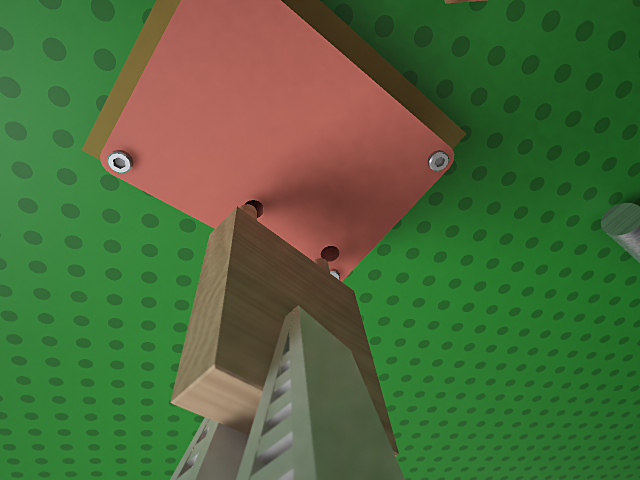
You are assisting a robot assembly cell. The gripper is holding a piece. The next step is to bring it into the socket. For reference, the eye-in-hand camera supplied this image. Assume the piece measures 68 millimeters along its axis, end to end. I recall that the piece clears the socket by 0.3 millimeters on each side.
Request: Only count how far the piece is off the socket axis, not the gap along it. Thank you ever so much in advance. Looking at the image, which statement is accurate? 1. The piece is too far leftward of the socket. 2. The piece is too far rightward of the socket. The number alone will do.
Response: 1

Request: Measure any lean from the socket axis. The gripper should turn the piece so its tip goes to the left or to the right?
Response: So the tip goes to the left.

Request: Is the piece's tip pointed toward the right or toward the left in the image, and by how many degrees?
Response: Toward the right, 2°

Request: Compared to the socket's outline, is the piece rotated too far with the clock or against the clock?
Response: with
